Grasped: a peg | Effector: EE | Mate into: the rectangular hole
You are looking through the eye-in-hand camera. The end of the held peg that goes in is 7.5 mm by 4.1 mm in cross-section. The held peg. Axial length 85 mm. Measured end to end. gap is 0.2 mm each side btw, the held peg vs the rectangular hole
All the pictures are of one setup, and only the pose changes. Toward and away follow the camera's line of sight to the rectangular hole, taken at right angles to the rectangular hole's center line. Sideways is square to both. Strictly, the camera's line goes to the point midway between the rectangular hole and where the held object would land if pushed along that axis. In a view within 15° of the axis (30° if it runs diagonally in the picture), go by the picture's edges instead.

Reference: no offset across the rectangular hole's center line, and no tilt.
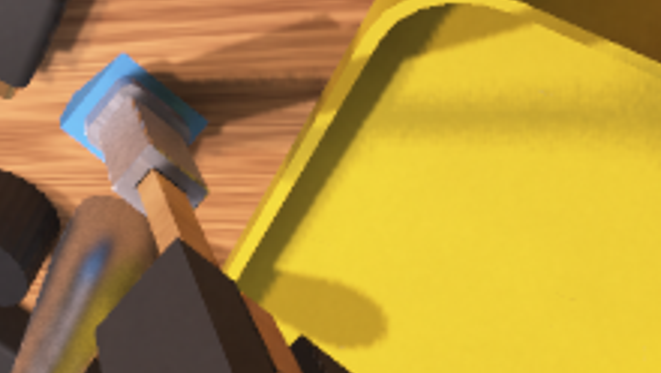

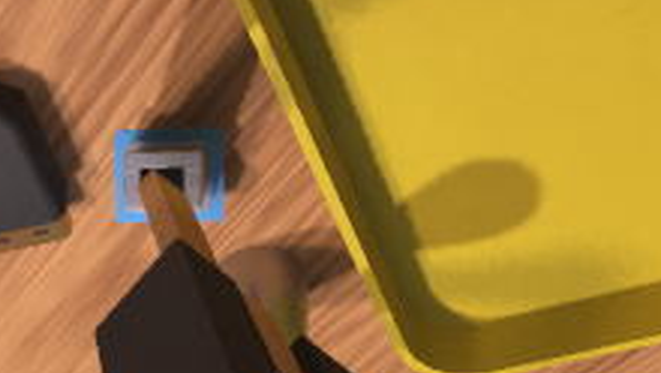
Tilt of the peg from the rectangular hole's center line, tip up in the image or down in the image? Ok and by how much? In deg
15° up
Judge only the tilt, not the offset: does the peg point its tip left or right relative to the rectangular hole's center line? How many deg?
8° left
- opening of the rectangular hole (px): [162, 180]

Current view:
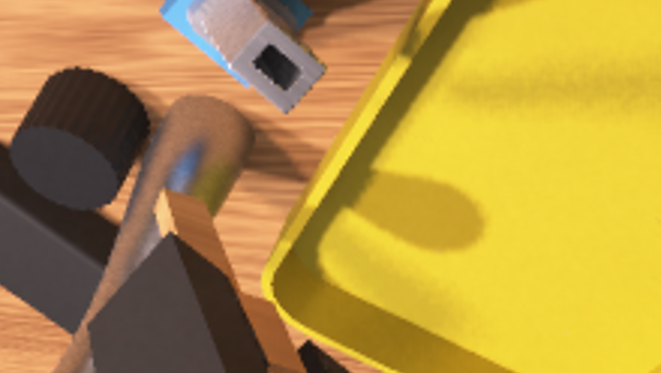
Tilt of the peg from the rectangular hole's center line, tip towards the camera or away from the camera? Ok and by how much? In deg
3° away
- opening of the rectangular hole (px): [278, 67]

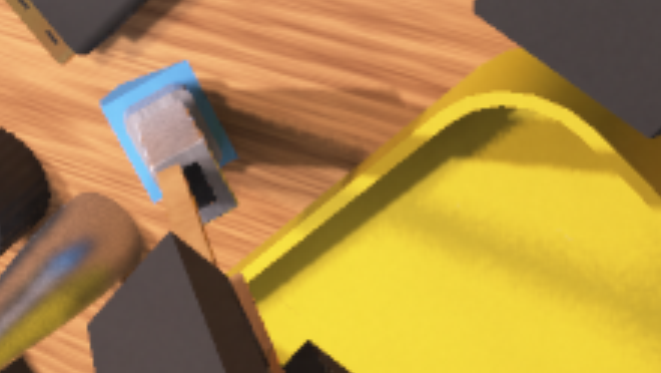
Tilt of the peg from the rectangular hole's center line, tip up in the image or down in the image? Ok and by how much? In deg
3° up
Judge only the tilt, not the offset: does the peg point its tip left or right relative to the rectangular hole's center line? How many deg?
0°
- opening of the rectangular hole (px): [195, 187]

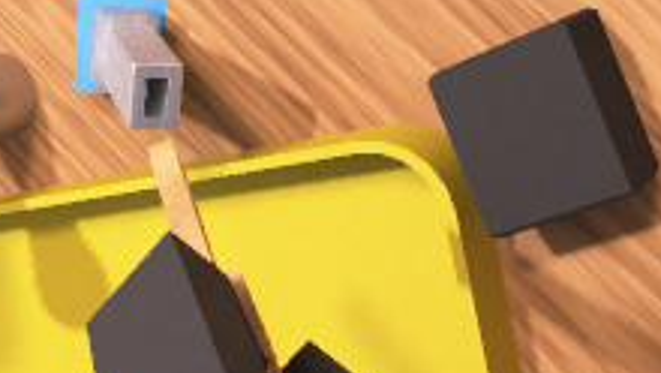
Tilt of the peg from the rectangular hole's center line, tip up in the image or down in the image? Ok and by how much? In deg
2° up
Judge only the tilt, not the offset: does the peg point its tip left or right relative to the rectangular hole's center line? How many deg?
4° right
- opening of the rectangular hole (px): [156, 97]

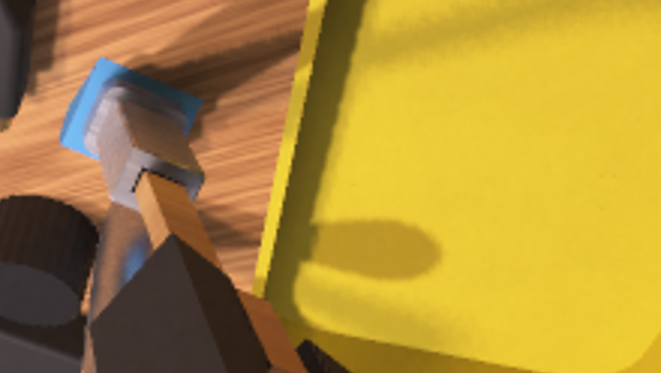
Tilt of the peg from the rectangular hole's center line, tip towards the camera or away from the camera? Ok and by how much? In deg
0°
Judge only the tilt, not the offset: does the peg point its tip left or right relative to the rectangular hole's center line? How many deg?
0°
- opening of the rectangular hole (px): [158, 187]
